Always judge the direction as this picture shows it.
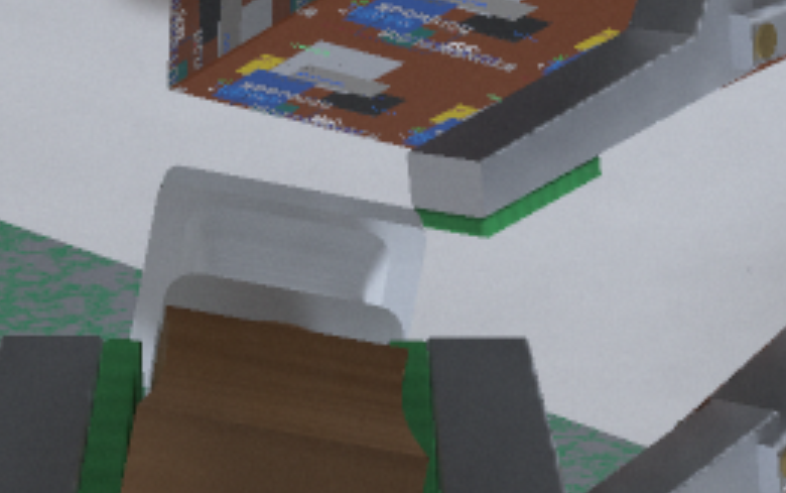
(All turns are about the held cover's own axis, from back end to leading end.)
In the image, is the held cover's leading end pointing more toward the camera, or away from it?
Away
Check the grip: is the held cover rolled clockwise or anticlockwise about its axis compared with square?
Clockwise
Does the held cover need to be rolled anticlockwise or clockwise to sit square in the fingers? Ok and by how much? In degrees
10 degrees anticlockwise
